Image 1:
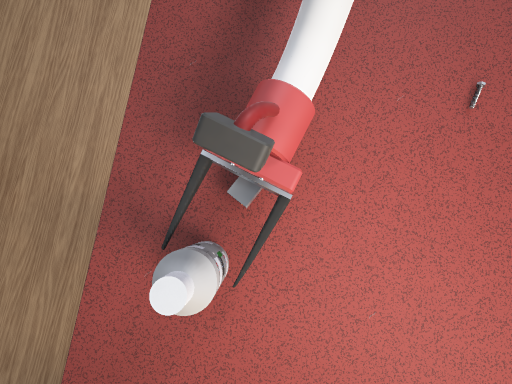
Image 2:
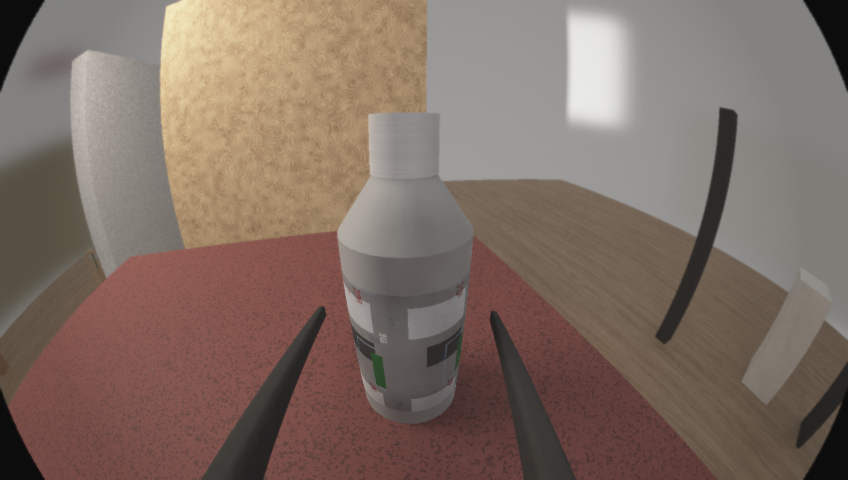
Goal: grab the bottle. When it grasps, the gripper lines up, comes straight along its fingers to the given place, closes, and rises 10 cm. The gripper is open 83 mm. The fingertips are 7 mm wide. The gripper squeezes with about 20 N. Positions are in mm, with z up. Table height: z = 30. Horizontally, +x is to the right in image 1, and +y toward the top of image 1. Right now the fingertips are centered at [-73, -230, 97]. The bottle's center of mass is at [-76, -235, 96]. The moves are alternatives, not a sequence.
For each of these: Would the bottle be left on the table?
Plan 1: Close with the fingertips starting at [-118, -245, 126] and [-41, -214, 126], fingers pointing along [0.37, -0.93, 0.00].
No
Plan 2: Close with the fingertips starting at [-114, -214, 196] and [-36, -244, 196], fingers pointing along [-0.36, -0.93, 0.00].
Yes
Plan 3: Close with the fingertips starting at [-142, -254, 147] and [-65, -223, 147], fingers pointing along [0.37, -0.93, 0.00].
Yes
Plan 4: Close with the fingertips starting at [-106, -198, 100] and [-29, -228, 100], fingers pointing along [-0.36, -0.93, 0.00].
Yes
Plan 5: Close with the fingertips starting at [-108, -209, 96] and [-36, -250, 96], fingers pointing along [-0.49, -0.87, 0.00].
No
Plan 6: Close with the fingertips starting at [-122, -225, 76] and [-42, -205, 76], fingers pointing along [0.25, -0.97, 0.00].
Yes
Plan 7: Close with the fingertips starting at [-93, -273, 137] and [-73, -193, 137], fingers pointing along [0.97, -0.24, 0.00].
No
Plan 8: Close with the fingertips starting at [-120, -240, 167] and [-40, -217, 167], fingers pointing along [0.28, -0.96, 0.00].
Yes
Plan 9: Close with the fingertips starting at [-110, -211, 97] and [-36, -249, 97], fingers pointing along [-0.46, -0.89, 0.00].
No
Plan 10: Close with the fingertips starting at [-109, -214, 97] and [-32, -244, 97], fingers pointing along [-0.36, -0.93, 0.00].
No
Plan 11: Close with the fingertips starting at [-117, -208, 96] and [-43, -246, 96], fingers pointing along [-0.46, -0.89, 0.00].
No
